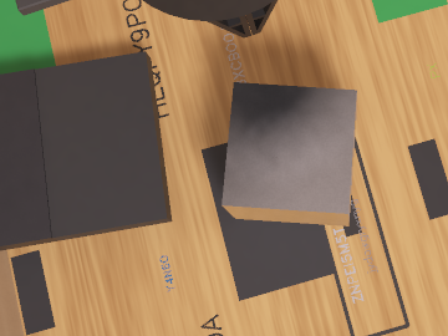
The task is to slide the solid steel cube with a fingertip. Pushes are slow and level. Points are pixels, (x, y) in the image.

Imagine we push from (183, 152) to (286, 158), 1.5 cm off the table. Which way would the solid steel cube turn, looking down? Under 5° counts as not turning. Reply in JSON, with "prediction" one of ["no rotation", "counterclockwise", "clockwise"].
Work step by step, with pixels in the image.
In the image, it goes mostly right.
The center of mass is at (293, 157).
The push's line passes through the center of mass.
Pushing right, through the center of mass, slides it with almost no turn.
Answer: {"prediction": "no rotation"}
